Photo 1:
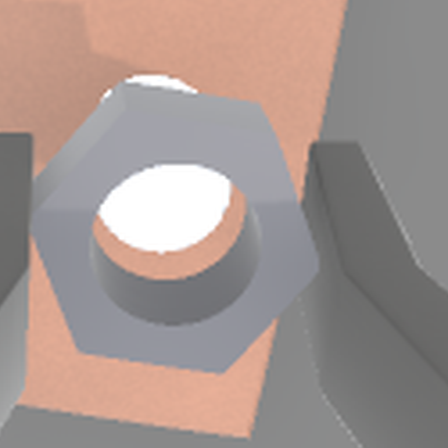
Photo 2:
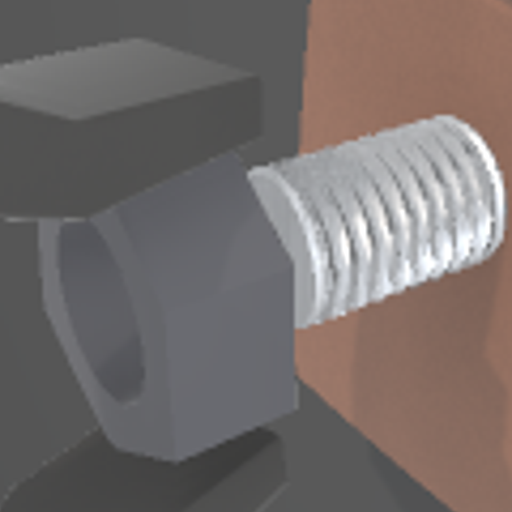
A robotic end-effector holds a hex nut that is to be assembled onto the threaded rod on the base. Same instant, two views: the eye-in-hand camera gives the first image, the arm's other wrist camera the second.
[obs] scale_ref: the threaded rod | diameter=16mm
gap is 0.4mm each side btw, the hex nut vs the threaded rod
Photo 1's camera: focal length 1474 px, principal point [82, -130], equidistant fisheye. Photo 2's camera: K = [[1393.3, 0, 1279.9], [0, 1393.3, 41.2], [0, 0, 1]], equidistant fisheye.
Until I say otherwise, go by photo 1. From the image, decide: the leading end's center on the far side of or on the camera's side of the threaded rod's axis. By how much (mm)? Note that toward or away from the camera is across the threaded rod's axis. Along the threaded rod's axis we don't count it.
0 mm

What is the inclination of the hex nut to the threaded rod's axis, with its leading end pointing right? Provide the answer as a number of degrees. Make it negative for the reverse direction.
0

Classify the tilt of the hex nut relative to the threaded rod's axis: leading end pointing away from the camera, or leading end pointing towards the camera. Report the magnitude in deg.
0°

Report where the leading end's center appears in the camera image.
[167, 205]

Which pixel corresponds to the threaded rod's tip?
[162, 188]

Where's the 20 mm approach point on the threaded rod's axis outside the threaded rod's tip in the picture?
[175, 245]

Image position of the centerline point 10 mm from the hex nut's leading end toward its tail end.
[173, 235]

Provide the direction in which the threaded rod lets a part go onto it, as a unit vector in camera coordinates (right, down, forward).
[-0.01, -0.07, 1.00]

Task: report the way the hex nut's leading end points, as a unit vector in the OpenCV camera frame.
[-0.01, -0.07, 1.00]

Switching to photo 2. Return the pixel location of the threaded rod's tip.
[273, 250]

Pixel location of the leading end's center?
[220, 268]

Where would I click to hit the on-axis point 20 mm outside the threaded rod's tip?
[96, 311]

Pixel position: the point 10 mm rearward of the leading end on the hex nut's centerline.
[131, 298]

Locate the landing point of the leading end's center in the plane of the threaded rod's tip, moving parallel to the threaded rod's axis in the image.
[273, 250]

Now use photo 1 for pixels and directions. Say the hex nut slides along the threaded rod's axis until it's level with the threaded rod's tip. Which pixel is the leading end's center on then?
[163, 189]

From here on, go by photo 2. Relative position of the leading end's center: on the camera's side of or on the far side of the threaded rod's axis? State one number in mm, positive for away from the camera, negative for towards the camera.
0

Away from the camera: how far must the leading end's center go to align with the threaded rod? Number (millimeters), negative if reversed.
0
